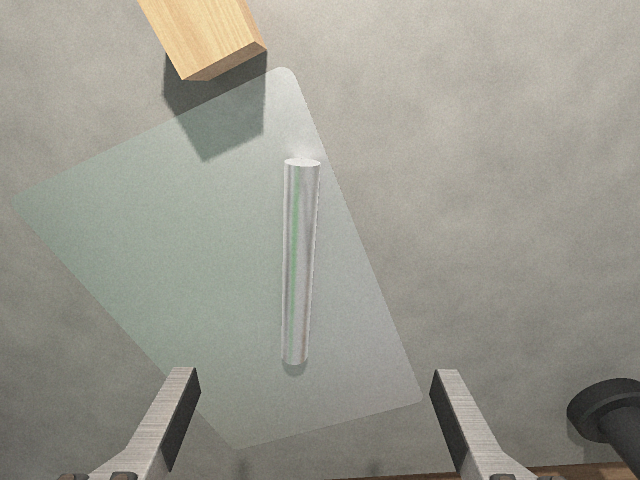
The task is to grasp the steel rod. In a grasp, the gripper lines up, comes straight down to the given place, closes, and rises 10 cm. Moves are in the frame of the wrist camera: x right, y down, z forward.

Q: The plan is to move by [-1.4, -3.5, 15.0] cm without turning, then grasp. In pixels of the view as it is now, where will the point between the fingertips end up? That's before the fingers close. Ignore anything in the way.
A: [302, 266]

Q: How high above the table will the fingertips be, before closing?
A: 0.5 cm

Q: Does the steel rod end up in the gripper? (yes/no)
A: yes
